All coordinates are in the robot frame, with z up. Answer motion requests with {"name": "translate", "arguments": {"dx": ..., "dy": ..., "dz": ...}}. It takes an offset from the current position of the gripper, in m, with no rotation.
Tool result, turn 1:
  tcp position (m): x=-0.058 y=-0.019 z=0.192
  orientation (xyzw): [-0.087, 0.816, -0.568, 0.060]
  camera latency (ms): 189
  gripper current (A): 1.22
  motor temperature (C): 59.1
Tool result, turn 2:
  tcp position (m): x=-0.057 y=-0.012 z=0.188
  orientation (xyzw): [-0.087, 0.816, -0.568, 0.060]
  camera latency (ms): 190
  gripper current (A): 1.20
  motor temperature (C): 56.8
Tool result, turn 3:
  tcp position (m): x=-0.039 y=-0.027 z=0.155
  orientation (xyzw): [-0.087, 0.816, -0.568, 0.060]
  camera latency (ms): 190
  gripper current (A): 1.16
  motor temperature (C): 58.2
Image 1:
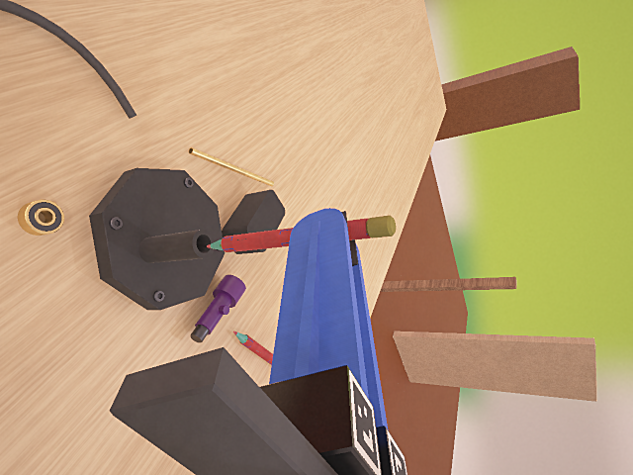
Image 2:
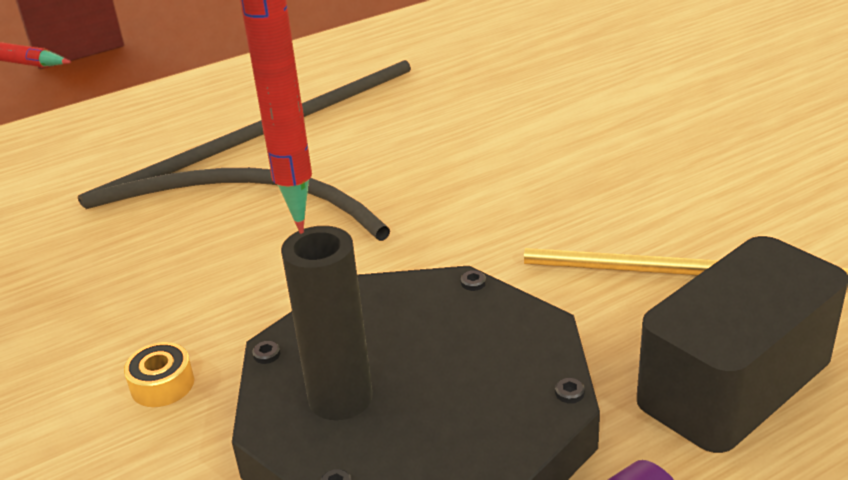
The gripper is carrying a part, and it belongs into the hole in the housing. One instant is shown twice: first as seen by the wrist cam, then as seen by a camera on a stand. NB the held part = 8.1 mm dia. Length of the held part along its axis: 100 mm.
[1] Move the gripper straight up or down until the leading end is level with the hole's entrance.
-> {"name": "translate", "arguments": {"dx": 0.000, "dy": 0.000, "dz": -0.005}}
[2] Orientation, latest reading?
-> [-0.087, 0.816, -0.568, 0.060]
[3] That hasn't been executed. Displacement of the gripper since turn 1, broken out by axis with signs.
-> x=0.019 y=-0.008 z=-0.037
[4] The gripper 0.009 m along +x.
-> {"name": "translate", "arguments": {"dx": 0.009, "dy": 0.000, "dz": 0.000}}
